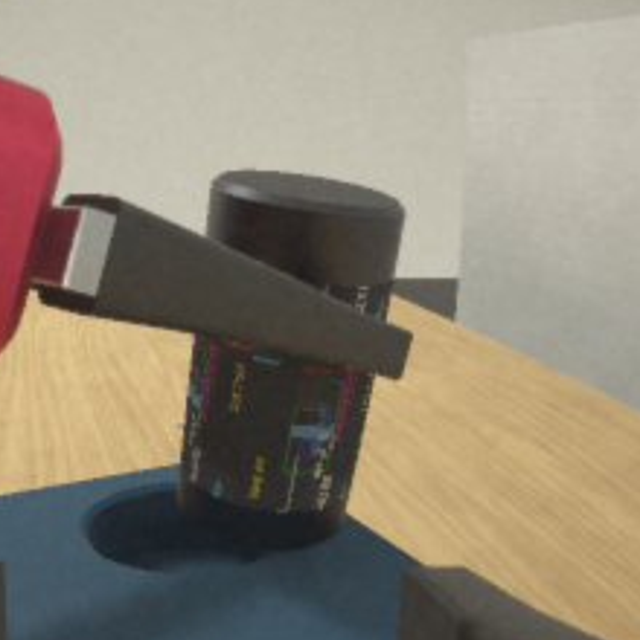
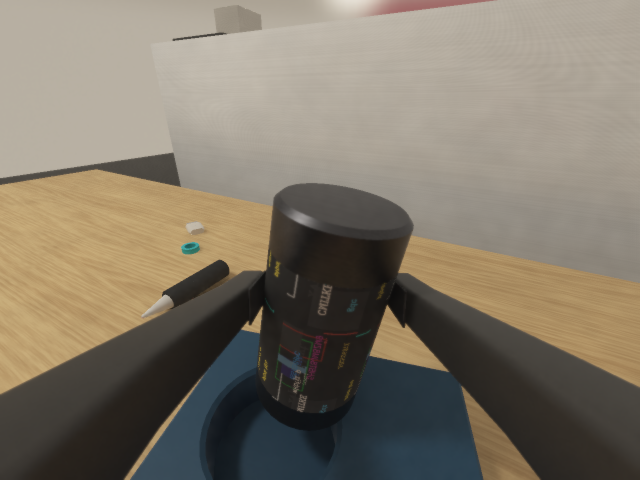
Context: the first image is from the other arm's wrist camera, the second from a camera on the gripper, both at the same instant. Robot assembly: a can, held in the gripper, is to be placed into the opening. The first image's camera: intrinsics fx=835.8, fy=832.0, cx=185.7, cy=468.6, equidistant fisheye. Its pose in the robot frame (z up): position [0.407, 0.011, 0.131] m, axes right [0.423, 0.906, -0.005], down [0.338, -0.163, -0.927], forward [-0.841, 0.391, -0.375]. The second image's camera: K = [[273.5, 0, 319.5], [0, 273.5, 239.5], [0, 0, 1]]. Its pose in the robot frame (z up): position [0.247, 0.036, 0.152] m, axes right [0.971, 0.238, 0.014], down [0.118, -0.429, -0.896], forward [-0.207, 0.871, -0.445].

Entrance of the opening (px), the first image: [184, 522]
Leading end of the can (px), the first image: [259, 507]
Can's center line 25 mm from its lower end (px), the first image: [272, 429]
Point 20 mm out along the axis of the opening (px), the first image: [184, 457]
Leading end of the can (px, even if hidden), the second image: [305, 380]
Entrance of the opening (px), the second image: [273, 421]
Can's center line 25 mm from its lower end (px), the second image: [314, 342]
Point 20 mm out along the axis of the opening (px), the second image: [270, 391]
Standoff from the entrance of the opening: 4.5 mm
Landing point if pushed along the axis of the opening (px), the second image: [306, 386]
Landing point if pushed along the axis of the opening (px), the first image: [259, 522]
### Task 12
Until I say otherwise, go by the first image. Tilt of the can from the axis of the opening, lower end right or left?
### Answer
Left
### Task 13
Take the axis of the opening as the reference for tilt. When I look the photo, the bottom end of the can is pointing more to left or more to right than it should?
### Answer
left
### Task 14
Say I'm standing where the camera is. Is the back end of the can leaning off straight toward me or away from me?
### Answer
Toward
